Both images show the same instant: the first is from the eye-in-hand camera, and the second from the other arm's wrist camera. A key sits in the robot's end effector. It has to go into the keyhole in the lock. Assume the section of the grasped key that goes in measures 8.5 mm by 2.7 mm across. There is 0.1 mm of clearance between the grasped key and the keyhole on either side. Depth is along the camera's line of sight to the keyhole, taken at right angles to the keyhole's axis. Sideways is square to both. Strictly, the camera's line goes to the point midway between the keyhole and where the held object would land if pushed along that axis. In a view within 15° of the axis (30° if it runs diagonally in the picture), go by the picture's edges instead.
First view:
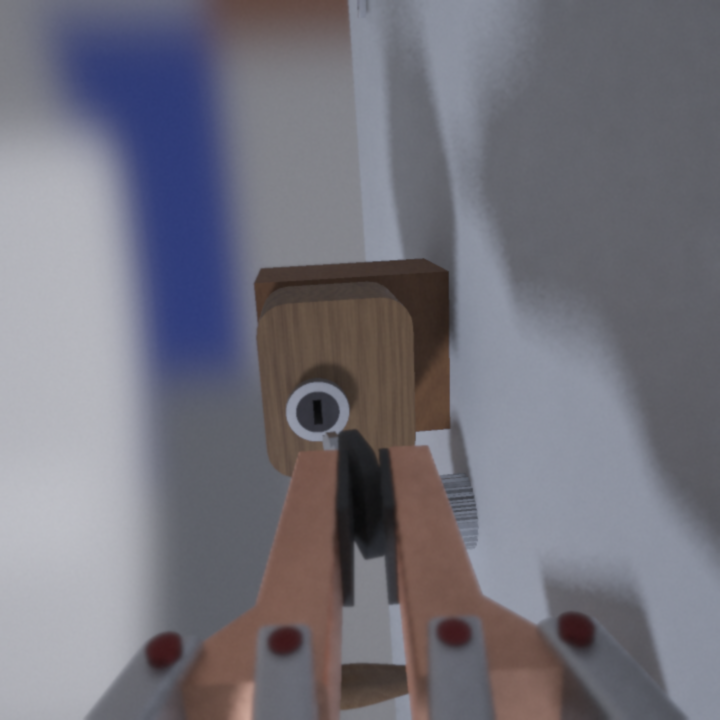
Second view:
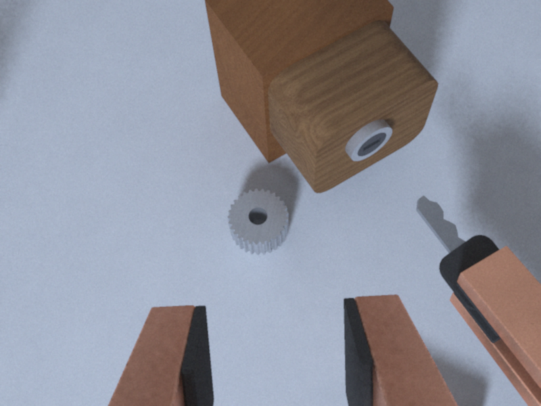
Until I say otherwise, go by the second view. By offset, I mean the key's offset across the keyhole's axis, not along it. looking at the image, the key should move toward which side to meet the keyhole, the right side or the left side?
the left side
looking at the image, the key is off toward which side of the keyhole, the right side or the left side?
the right side
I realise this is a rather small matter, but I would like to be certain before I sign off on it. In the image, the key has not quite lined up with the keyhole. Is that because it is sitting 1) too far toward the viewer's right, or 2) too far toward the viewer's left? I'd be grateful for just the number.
1
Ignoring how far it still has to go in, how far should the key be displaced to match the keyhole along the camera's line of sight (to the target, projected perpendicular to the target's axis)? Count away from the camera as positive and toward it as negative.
-2.8 mm
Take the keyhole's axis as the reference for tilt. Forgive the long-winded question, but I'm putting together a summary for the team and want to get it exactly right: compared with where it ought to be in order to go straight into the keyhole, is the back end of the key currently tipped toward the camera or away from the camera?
Away
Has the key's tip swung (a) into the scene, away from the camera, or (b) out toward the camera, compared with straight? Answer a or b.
b
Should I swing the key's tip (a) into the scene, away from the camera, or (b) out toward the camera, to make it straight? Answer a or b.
a
